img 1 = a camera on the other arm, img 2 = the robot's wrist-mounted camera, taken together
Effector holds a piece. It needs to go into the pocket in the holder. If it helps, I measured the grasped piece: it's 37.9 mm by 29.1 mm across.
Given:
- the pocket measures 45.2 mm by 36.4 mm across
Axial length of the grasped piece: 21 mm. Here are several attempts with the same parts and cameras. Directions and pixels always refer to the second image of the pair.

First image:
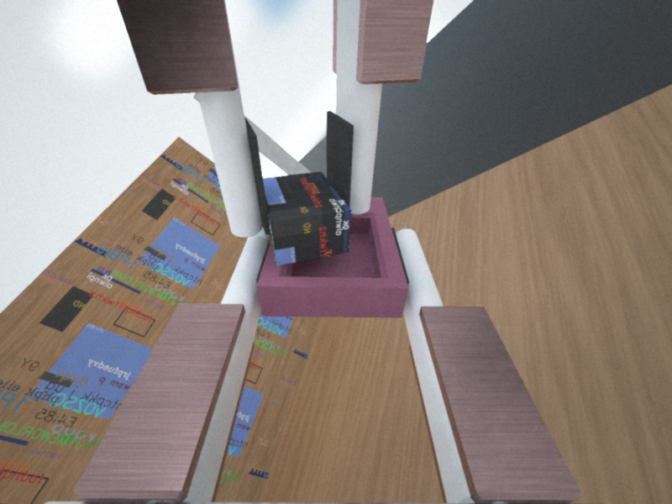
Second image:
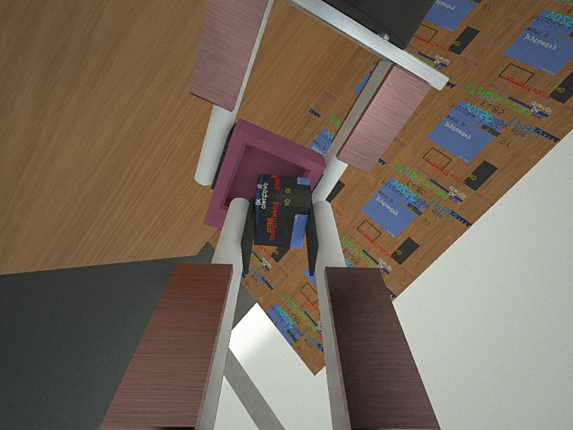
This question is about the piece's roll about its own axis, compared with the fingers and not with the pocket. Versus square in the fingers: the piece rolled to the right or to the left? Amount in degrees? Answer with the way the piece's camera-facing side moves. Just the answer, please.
right, 3°
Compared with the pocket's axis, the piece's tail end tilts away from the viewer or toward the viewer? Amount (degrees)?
0°
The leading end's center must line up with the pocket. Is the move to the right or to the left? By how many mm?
left, 12 mm
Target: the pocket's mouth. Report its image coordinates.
[262, 190]
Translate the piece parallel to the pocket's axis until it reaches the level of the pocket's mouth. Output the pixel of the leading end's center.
[281, 201]
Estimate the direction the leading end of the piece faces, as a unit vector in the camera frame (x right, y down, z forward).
[0.01, -0.62, 0.79]

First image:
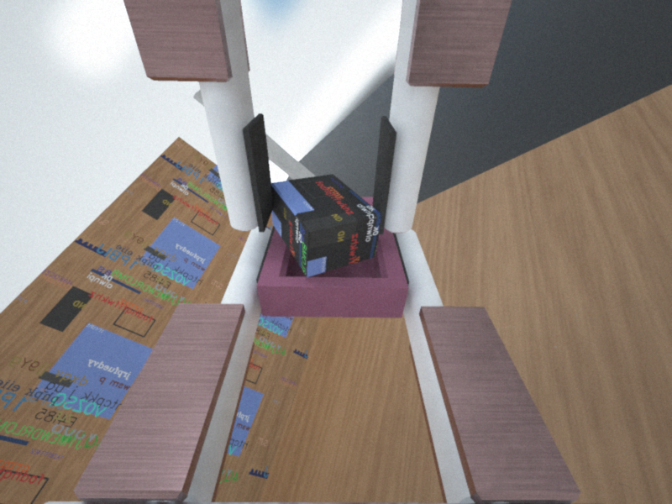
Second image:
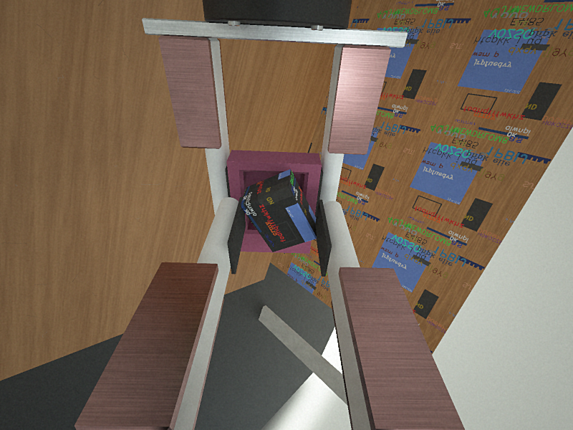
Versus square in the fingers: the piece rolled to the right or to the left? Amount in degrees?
left, 28°
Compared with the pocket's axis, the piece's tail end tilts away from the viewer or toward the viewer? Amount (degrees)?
toward, 1°
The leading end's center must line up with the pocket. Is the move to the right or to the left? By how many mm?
left, 6 mm
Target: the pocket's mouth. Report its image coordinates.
[273, 205]
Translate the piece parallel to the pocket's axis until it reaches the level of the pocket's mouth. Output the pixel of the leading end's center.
[282, 200]
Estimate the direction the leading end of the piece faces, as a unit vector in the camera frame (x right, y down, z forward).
[0.06, -0.57, 0.82]
